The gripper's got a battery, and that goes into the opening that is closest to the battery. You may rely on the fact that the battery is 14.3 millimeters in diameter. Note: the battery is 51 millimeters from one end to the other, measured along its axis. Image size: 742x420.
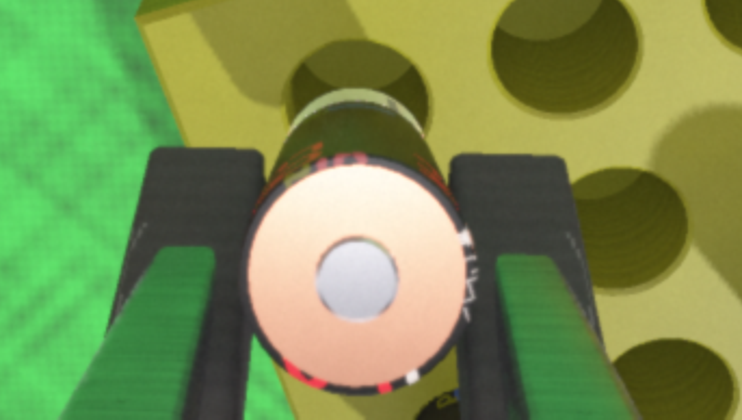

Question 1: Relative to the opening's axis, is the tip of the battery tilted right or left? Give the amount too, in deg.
0 deg
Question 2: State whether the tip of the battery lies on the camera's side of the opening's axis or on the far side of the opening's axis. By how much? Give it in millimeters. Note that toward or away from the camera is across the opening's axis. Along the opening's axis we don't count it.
Far side, 2 mm
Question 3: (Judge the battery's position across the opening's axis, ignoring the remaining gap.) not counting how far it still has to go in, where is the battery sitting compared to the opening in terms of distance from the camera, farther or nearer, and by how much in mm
farther, 2 mm
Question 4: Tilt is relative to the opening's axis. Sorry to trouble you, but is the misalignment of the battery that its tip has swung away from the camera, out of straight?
Yes
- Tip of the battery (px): [355, 161]
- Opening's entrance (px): [357, 108]
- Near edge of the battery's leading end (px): [356, 88]
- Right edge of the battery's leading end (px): [428, 163]
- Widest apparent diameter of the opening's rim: 144 px
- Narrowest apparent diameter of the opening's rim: 129 px
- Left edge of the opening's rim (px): [285, 106]
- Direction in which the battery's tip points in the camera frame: [0.02, 0.07, 1.00]
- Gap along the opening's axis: 8 mm
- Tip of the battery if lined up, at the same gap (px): [356, 146]
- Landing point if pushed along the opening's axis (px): [356, 122]
